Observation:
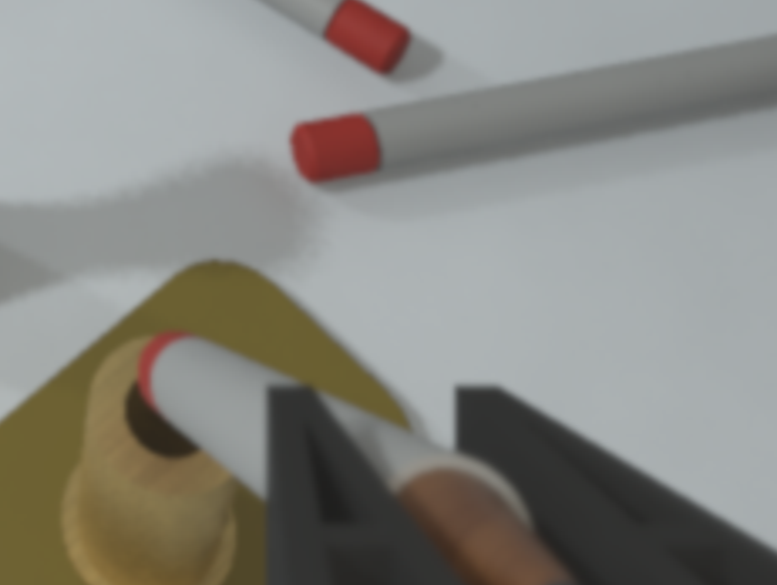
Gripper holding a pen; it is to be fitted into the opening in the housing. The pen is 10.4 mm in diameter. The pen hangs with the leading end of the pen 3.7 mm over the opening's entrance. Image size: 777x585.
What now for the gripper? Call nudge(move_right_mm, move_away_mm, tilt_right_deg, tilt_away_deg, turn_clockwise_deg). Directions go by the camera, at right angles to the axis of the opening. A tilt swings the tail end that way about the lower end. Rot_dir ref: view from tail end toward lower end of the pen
nudge(0.0, -3.6, -10, 30, 0)
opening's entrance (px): (169, 412)
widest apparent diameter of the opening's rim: 96 px
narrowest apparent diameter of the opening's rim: 85 px
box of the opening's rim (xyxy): [124, 368, 214, 458]
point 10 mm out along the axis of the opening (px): (176, 376)
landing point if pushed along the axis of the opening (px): (173, 386)
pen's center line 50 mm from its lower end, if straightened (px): (219, 152)
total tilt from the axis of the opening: 31°
